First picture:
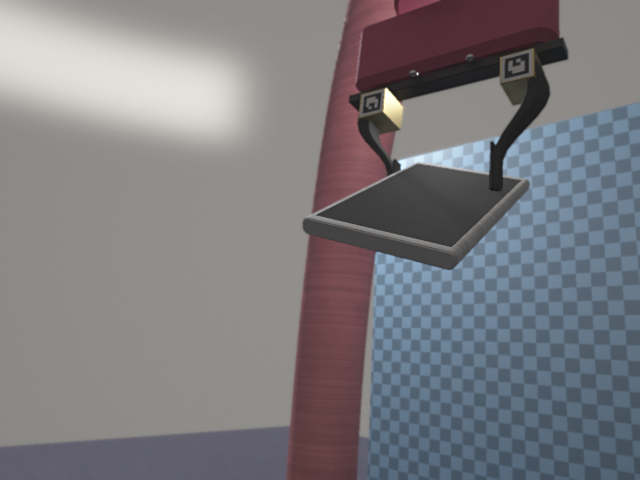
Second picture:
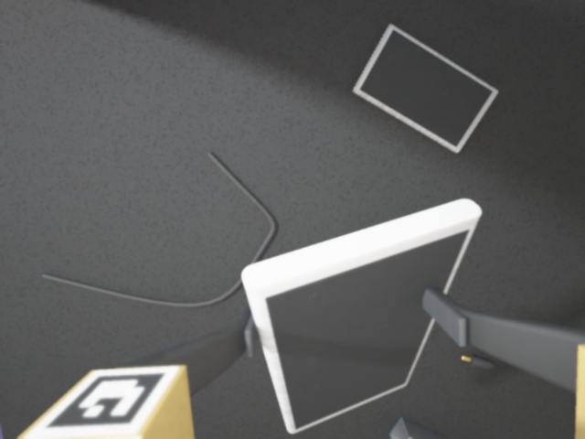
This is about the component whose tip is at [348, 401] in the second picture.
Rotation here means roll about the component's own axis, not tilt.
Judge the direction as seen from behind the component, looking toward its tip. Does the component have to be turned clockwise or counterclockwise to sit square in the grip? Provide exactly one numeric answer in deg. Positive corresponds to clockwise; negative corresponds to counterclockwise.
+18
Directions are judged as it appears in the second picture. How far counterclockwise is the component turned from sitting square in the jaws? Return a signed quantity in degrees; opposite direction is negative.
+18
